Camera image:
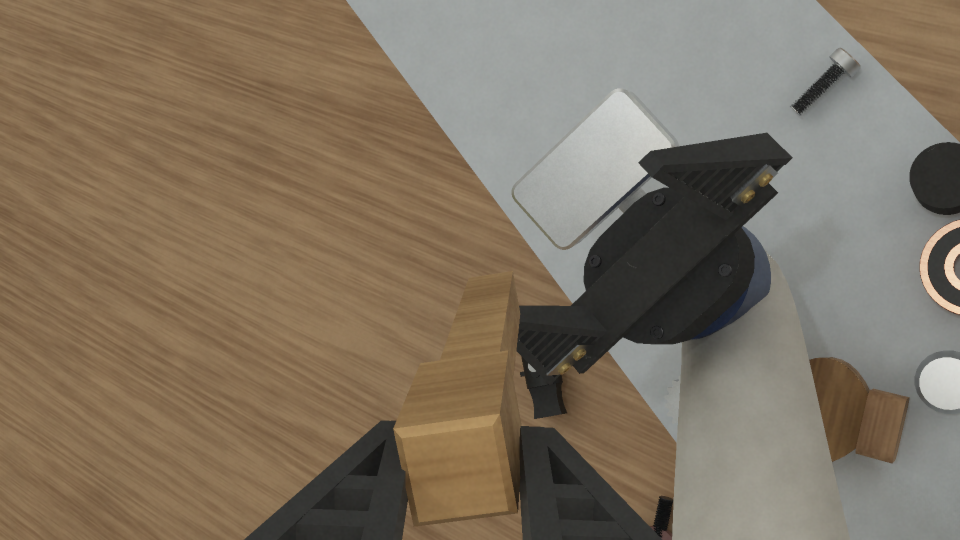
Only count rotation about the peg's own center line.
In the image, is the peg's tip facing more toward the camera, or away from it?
away
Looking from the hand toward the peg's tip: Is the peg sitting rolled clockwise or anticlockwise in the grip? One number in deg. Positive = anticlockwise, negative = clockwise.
13
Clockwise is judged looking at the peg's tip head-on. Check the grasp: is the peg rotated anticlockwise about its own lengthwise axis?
no
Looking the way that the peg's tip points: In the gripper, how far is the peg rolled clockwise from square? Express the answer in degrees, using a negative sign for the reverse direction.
-13
